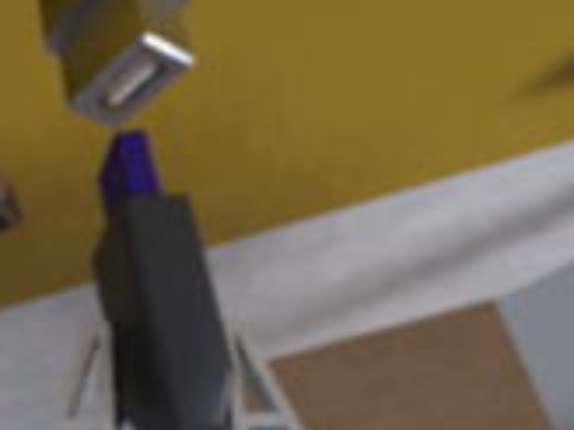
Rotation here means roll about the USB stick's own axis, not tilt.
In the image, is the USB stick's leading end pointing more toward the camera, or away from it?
away
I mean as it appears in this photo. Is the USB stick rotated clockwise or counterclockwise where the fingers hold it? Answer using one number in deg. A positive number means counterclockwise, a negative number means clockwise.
-12.6
